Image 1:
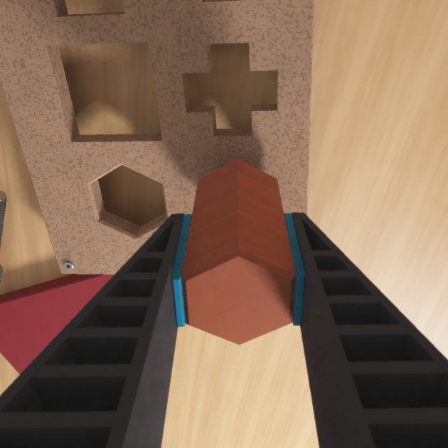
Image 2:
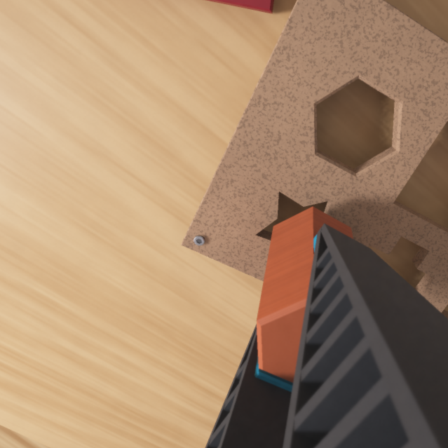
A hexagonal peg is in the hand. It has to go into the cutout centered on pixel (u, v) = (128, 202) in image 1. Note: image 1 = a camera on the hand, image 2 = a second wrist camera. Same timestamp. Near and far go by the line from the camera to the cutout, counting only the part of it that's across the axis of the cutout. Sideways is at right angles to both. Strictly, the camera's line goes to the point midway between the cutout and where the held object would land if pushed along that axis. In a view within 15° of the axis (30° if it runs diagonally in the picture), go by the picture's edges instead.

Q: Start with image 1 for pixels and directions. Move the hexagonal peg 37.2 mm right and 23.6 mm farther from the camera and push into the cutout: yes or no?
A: No. That move goes the wrong way. Swing the hexagonal peg's tail end 4° left and 2° farther from the camera, pivoting on its tip. Turn it 2° counterclockwise, as seen from its tail end. Move the hexagonal peg 37.2 mm left and 23.6 mm farther from the camera. Then push it straight in.
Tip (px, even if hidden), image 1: (237, 197)
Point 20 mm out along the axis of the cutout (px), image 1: (110, 232)
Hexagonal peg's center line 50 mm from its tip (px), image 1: (238, 296)
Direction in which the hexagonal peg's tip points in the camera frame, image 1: [-0.01, -0.45, 0.89]
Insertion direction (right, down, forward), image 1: [0.08, -0.45, 0.89]
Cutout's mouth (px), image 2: (357, 128)
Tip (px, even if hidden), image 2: (311, 244)
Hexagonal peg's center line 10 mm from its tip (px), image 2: (311, 259)
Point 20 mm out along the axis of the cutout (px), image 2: (367, 139)
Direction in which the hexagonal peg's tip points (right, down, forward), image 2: [-0.01, -0.45, 0.89]
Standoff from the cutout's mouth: 5.8 mm
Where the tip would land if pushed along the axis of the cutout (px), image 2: (311, 238)
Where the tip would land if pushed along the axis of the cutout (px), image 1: (239, 189)
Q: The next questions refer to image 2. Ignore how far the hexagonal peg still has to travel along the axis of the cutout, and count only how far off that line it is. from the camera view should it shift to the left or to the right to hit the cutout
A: to the right
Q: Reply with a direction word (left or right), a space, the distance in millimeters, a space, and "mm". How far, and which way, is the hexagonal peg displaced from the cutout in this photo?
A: left 27.6 mm
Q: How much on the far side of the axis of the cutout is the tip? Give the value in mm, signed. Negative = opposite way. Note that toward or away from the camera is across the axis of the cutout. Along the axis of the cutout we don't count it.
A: 34.3
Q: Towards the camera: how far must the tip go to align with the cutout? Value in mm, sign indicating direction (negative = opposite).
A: 34.3
